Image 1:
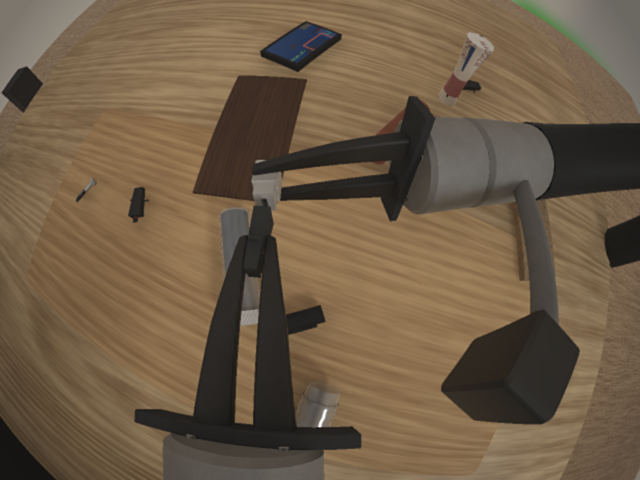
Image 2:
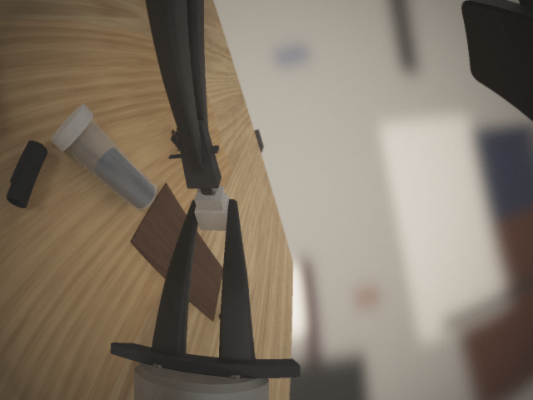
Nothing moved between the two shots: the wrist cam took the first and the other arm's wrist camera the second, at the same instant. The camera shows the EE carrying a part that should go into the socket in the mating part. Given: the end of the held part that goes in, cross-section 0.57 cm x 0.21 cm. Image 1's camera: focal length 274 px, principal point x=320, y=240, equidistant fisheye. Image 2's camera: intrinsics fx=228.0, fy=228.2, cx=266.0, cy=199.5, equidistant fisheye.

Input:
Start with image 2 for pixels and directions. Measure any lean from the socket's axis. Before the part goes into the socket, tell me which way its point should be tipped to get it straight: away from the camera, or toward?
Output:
Away
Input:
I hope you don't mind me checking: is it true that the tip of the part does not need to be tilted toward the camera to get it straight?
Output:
Yes
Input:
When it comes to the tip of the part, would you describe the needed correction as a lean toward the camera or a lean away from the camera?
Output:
Away
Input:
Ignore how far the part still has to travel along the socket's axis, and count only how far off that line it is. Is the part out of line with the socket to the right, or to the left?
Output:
left
